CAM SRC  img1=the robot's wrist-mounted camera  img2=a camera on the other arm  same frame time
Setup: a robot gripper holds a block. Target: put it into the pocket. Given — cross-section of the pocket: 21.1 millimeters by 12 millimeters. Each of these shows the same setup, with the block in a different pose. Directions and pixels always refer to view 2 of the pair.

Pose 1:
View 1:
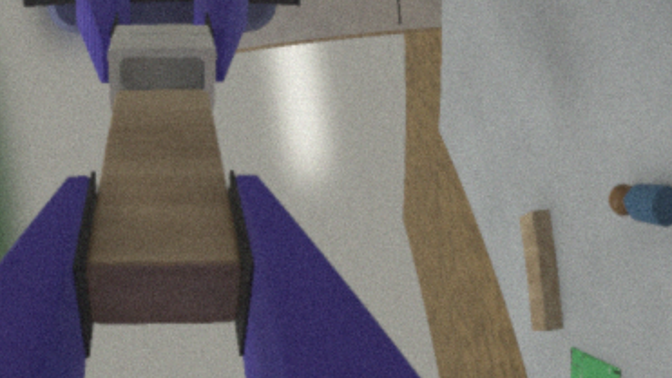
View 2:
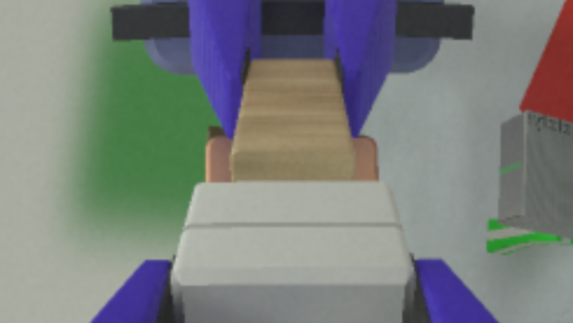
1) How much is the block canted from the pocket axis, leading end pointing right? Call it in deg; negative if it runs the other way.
0
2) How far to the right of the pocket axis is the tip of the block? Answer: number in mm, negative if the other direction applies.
0.0
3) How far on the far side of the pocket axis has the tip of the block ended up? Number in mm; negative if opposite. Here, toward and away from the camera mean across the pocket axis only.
0.0

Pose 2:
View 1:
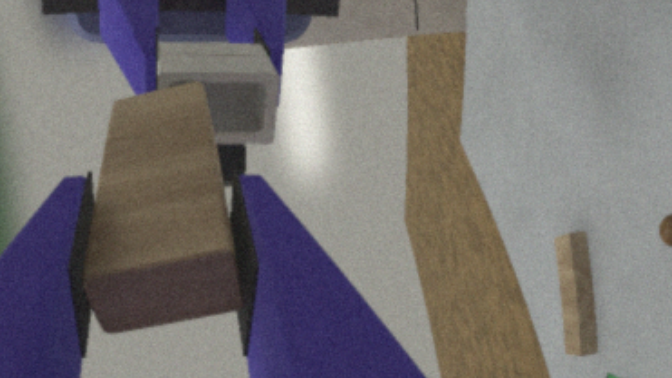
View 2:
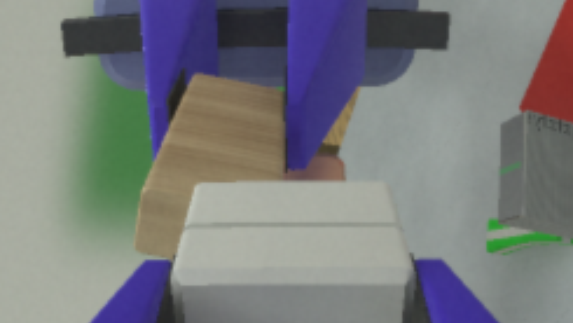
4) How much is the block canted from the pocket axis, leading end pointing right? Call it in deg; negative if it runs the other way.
0
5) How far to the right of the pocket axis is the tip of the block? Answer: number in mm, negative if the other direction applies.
-12.2

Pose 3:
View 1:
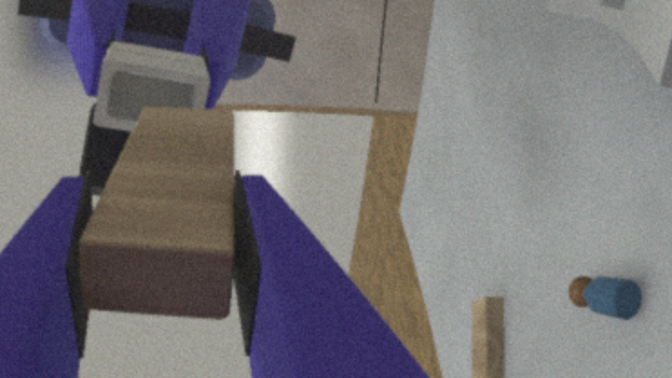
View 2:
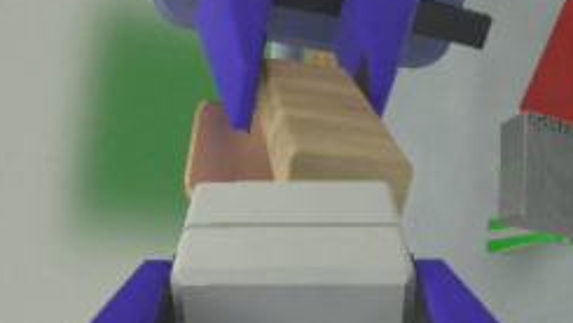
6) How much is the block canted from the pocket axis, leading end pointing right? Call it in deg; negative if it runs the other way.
+6
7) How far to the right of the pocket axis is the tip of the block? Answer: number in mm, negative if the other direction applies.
+8.6
